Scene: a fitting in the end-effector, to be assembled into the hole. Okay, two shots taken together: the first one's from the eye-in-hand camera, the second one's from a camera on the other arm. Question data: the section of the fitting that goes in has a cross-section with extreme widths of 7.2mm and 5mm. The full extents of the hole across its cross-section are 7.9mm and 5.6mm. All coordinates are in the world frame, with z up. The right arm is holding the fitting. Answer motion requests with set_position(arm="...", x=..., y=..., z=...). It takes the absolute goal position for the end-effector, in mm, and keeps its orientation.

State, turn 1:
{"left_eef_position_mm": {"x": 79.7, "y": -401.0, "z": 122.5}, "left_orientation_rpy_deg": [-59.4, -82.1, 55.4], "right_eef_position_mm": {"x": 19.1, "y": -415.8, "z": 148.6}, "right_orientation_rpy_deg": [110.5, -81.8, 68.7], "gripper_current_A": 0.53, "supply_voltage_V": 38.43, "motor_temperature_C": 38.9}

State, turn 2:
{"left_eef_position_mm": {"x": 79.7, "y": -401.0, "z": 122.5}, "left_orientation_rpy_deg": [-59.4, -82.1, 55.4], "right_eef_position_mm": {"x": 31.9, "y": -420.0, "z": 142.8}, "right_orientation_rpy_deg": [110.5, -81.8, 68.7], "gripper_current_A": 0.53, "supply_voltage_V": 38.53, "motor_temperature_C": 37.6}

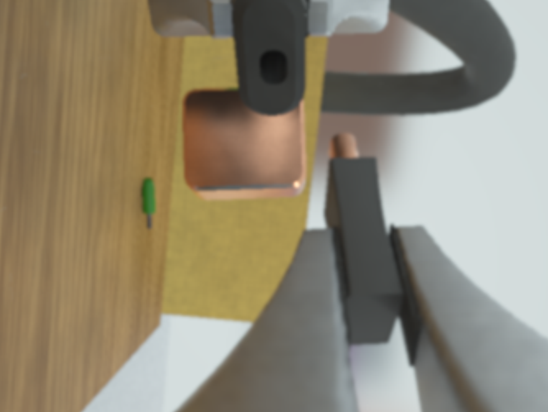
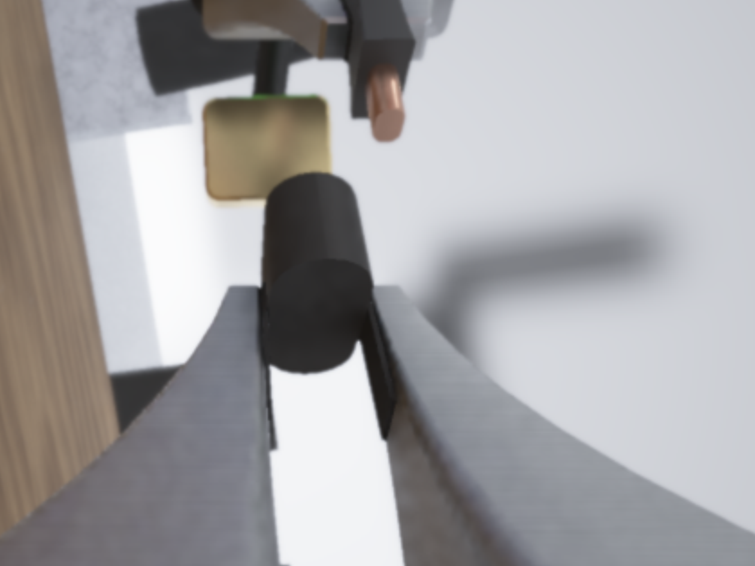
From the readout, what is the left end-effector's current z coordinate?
122.5 mm
